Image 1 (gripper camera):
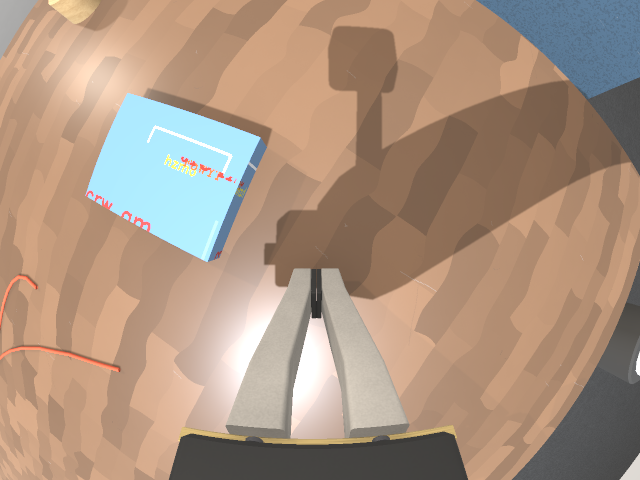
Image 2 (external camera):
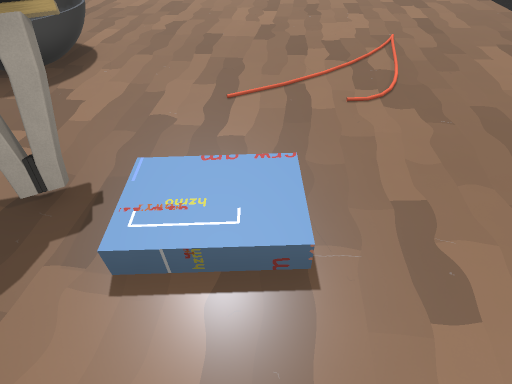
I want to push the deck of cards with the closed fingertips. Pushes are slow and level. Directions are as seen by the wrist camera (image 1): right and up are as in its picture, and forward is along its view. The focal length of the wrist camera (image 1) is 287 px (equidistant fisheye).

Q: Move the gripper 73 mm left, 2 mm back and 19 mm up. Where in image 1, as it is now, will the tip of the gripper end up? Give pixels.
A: (188, 246)

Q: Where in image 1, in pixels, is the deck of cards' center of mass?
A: (166, 170)

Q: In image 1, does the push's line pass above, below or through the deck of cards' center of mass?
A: Below it

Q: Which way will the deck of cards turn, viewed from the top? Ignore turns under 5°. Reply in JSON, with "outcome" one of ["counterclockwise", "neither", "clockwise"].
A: {"outcome": "clockwise"}

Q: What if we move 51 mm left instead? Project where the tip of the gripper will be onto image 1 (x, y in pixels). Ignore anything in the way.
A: (225, 279)
